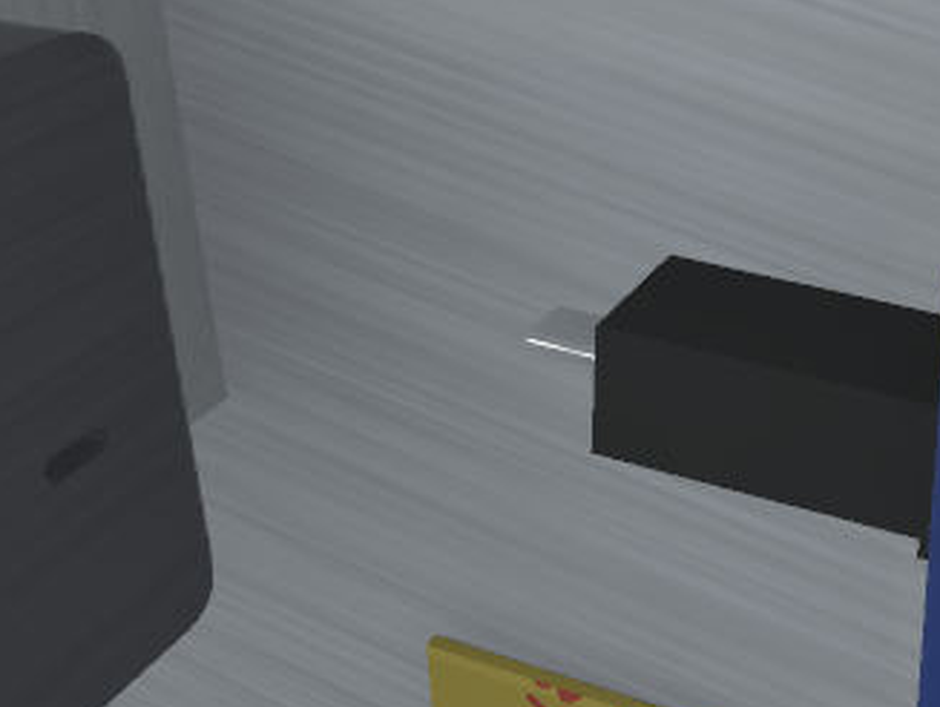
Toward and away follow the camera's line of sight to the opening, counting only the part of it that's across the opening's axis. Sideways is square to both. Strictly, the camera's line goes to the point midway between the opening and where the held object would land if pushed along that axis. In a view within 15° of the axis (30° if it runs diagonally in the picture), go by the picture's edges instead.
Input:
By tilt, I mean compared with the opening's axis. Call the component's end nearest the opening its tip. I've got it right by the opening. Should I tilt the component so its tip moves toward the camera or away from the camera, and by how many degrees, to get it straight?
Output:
Tip away from the camera, 4°
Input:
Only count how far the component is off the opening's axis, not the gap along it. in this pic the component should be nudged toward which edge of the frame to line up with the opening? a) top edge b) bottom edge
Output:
b
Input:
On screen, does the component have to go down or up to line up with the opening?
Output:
Down
